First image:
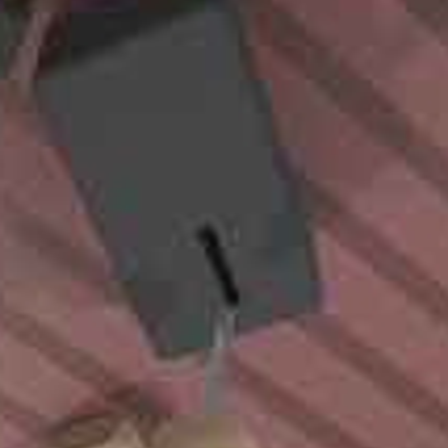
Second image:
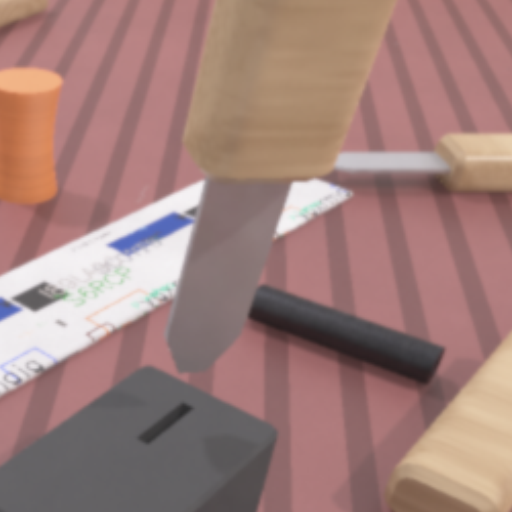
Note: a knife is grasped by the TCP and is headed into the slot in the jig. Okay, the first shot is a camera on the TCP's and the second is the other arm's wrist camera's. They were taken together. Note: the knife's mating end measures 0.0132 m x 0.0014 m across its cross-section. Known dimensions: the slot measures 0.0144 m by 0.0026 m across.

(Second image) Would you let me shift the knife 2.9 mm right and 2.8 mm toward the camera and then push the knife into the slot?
Not yet. That move goes the wrong way. Tilt the knife's tail end 5 deg left and 5 deg away from the camera, pivoting on its tip. Roll it 36 deg counterclockwise, as seen from its tail end. Move the knife 2.9 mm left and 2.8 mm toward the camera. Then push it straight in.
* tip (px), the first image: (223, 321)
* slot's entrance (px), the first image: (220, 267)
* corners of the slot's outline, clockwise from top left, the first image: (196, 231), (211, 225), (242, 302), (227, 307)
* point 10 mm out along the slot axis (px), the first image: (222, 298)
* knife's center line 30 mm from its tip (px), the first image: (204, 433)
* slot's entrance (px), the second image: (165, 422)
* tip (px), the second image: (191, 371)
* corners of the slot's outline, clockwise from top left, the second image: (135, 438), (182, 402), (194, 408), (147, 444)
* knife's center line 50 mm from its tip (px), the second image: (277, 88)
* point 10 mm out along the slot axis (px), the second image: (172, 377)
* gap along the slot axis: 9.9 mm
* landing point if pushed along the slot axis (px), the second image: (183, 415)
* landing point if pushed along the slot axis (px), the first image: (221, 290)
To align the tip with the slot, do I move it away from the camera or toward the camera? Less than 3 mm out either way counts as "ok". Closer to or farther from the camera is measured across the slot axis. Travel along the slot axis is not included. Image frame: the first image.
toward
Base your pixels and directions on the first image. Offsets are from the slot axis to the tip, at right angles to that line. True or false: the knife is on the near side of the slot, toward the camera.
False
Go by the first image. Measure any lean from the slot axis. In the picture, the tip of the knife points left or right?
right
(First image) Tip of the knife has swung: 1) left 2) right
2
